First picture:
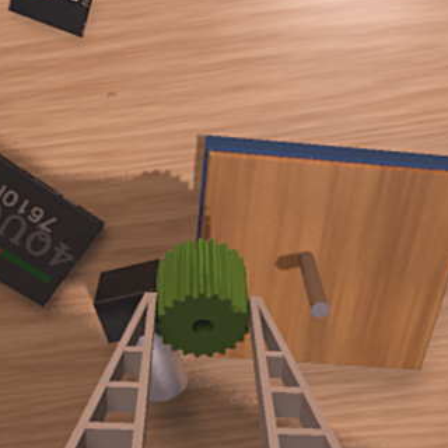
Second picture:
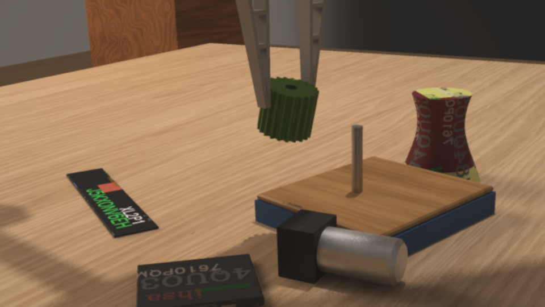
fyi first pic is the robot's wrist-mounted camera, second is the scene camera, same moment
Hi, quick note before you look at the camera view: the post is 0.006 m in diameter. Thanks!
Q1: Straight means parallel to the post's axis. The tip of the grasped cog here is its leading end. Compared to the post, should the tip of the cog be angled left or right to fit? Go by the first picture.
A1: Left.

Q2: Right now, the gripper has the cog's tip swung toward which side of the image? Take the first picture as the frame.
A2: Right

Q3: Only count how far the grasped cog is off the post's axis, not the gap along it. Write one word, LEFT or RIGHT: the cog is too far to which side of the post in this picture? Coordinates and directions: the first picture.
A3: LEFT

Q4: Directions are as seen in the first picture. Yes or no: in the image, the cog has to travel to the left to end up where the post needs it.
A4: No

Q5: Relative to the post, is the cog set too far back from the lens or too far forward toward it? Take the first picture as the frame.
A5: Too far forward toward the lens, 23 mm.

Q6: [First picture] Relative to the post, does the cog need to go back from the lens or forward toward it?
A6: Back from the lens, 23 mm.

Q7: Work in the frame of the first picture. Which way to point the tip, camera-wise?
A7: Away from the camera.
